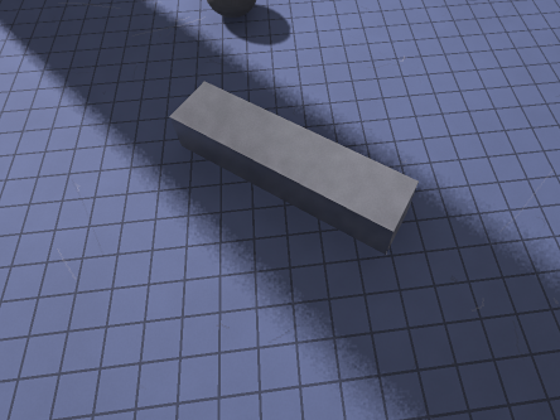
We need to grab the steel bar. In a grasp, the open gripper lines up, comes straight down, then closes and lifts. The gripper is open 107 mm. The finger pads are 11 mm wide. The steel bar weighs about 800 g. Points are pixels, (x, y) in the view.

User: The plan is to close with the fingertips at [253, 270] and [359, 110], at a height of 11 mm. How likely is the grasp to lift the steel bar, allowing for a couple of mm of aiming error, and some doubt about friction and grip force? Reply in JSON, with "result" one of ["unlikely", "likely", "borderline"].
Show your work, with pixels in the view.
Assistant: Way in: clear.
The fingers overlap it by 16 mm from their tips.
Width at the pads: 29 mm
Once gripped, the pads press on it head-on.
Weight: about 800 g
Center of mass: [288, 162], 16 mm horizontally from the middle of where it's gripped
The pads can hold that.
Answer: {"result": "likely"}
